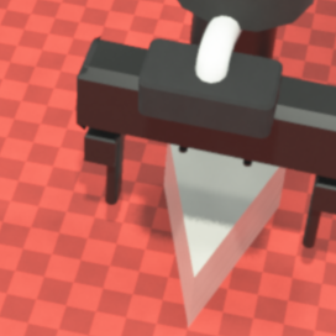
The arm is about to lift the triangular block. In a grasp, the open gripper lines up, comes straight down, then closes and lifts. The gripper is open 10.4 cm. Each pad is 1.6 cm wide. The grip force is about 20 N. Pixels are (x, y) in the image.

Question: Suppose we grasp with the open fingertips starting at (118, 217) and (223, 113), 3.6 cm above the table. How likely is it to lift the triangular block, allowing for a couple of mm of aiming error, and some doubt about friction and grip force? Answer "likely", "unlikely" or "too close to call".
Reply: too close to call
